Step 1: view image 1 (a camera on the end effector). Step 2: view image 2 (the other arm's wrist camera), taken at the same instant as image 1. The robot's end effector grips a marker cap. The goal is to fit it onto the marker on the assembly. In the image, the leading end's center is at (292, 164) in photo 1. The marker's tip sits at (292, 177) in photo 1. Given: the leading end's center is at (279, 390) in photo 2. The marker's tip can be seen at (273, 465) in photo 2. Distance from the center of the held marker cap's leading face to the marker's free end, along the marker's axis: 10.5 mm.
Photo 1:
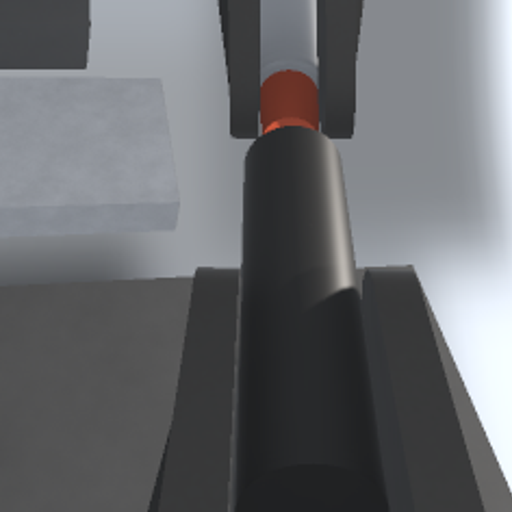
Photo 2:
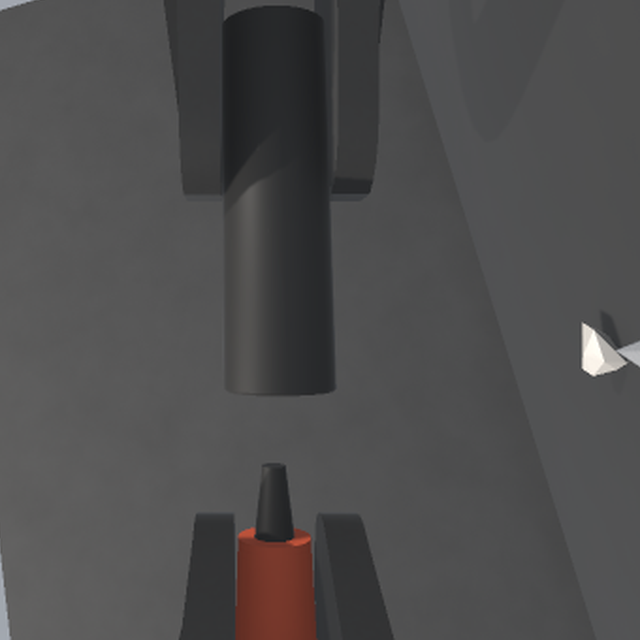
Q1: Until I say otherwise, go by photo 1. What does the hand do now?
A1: Move the marker cap 11 mm farther from the camera. Then slide it straight on.
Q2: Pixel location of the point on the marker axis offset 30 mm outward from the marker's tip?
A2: (299, 348)
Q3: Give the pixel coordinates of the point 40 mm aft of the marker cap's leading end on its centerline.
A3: (308, 457)
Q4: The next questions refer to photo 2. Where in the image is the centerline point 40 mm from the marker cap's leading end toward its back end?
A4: (273, 65)
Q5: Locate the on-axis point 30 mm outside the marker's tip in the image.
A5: (271, 235)
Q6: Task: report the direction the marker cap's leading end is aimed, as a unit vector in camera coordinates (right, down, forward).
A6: [0.01, 0.99, -0.17]
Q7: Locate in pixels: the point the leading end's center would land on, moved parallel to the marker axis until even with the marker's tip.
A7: (281, 484)
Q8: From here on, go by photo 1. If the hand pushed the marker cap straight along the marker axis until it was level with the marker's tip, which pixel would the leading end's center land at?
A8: (290, 117)
